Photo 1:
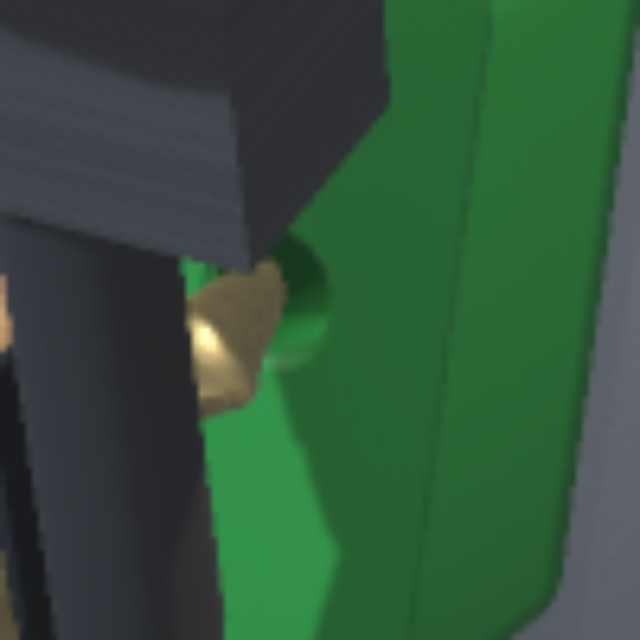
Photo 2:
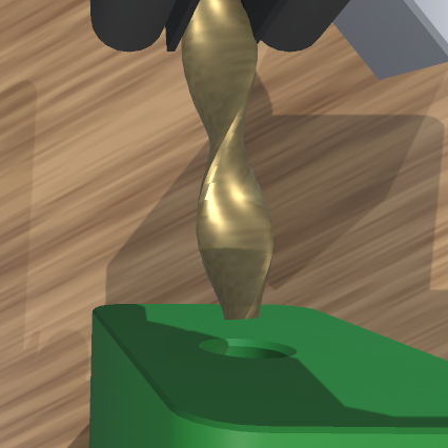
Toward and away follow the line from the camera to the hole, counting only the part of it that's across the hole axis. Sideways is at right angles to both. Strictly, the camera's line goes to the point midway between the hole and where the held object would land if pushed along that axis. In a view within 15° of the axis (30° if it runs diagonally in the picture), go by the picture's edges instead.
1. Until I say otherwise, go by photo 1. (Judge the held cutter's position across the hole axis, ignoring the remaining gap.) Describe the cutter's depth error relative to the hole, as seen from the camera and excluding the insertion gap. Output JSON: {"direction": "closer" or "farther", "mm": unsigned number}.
{"direction": "closer", "mm": 0.8}
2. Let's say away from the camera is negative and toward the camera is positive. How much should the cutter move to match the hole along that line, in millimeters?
-0.8 mm
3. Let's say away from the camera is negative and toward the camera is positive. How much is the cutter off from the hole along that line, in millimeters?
+0.8 mm
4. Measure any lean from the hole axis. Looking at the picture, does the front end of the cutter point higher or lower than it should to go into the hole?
higher
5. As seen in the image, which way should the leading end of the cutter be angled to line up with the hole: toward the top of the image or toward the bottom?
bottom
